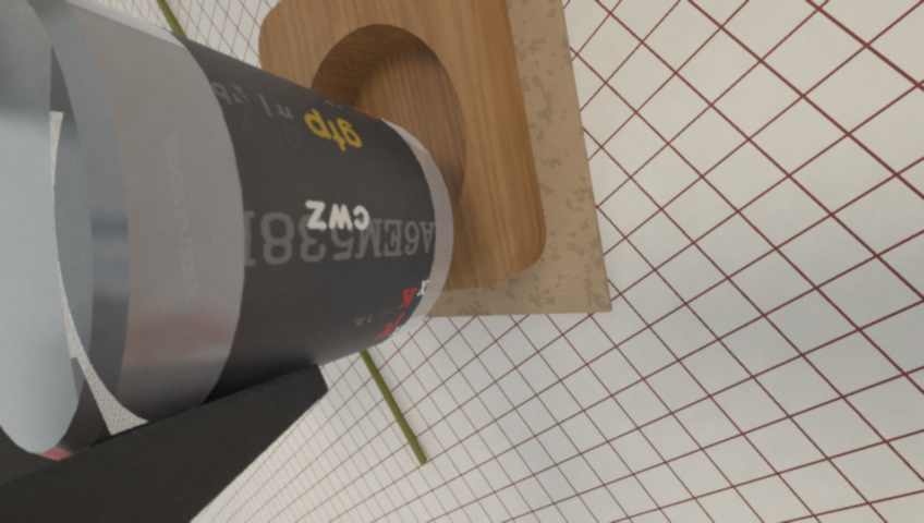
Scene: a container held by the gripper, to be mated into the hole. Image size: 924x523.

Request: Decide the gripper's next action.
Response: Swing the container's rear end 8° down in the image and 6° away from the camera, pivoting on its leading end. Shift the container 22.8 mm up in the image and 7.9 mm away from the camera. Then guide it straight in.

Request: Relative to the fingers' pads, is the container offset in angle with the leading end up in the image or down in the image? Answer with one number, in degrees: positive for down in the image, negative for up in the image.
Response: +2
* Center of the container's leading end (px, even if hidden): (362, 233)
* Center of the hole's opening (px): (370, 155)
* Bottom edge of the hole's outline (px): (381, 266)
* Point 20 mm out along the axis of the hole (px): (314, 151)
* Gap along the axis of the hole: 13.4 mm
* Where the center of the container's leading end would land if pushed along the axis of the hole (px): (395, 228)
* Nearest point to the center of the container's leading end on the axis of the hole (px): (335, 152)
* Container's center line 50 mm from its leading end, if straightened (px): (143, 268)
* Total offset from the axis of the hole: 24.1 mm
